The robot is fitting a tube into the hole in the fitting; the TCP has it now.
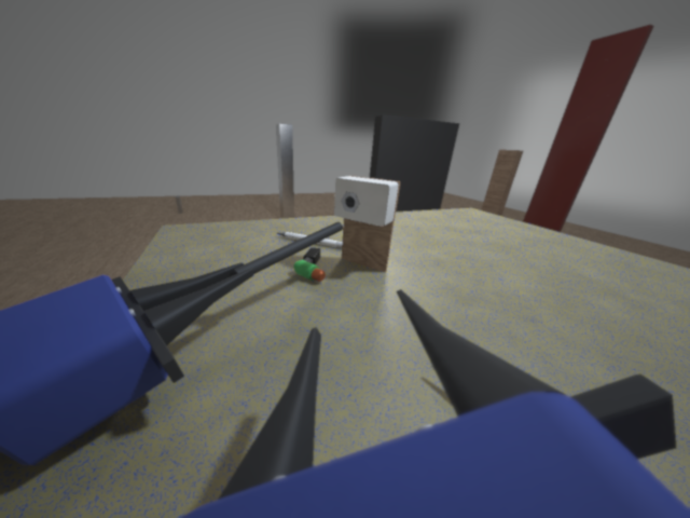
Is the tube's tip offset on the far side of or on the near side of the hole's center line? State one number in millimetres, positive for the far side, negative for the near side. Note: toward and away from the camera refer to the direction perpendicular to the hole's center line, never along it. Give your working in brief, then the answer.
Tip at (339, 226), hole at (349, 202)
Gap along the axis ≈ 22.6 mm
Pushed straight in, it lands at (348, 222)
Its miss has a component of 7.1 px to the far side
Scale that way ≈ 0.68 px/mm
Offset = 7.1 / 0.68 = 10.4 mm
=> 10.4

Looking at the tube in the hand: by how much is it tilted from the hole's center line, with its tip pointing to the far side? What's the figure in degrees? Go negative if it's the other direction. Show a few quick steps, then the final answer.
Tip at (339, 226)
50 mm back along its center line: (308, 241)
If it were straight, that would be at (313, 237)
The difference has a component of 6.3 px to the far side
At about 0.69 px/mm, that's 6.3 / 0.69 = 9.1 mm
Its tail end leans asin(9.1 / 50) = 10° that way, so its tip points to the near side
=> -10
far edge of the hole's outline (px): (345, 204)
